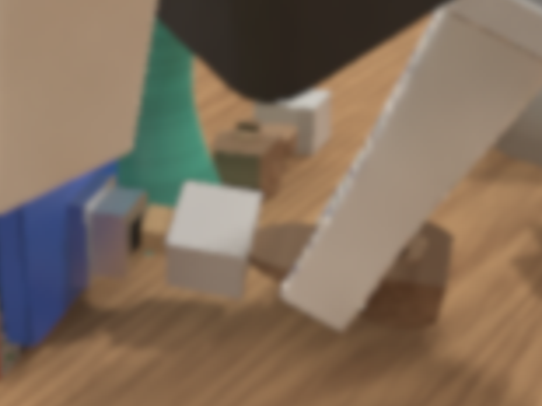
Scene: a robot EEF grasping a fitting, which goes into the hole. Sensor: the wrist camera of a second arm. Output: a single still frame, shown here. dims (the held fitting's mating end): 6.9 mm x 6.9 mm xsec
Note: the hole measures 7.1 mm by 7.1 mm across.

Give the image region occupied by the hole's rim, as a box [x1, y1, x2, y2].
[130, 211, 142, 257]

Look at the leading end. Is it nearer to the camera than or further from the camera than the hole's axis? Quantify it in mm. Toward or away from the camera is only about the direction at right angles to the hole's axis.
Hard to tell from this view: somewhere between 0 mm and 11 mm further. A closer look or another angle would help.

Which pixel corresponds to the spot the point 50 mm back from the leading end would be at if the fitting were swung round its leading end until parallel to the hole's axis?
[400, 251]

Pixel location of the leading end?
[145, 228]

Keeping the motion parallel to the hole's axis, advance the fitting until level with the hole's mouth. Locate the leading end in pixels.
[142, 227]

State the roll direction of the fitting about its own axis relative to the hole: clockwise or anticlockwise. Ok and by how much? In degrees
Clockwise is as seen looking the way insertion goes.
Can't tell exactly from this view: probably between 7° clockwise and 42° anticlockwise. I'd look again from closer, or from another side.

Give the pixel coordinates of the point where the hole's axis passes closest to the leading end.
[139, 234]

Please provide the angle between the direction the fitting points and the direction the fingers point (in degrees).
70°

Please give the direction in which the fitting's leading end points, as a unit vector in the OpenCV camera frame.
[-0.94, -0.18, 0.30]

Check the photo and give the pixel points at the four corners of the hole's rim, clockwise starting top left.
[141, 211], [142, 243], [131, 257], [130, 224]

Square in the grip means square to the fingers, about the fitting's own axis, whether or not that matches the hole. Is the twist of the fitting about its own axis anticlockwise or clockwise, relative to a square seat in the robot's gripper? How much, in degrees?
Unclear from this view: somewhere between 2° clockwise and 47° anticlockwise. A closer look or another angle would help.

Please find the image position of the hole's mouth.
[136, 233]

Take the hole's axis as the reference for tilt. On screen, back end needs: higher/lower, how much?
Higher, 5°

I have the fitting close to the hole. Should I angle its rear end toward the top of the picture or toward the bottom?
Top

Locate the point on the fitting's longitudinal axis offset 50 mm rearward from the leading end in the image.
[398, 272]

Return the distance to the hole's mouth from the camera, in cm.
24.8 cm

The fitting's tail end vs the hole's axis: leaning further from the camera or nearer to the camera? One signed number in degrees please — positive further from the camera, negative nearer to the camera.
7

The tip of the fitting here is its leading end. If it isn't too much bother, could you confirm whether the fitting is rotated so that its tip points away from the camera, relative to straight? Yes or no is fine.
No
